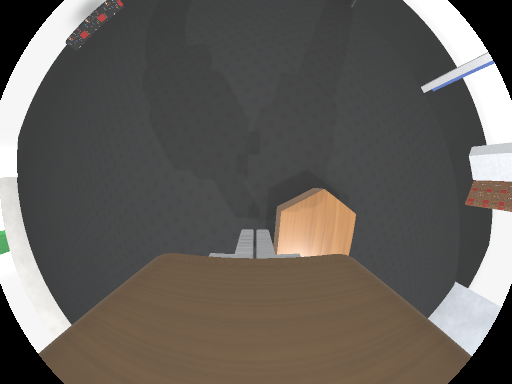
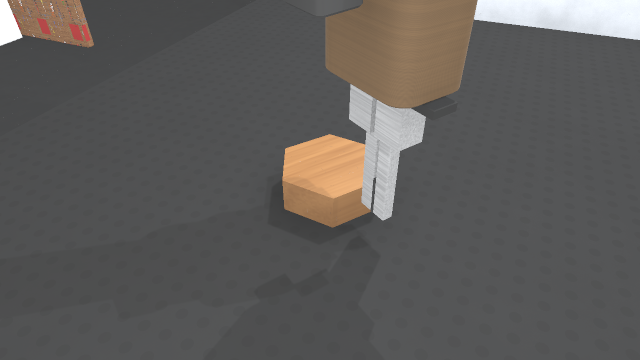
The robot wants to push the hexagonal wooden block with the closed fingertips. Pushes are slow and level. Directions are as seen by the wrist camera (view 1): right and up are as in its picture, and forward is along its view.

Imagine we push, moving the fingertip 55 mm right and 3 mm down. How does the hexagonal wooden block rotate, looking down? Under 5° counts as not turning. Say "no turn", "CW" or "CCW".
no turn
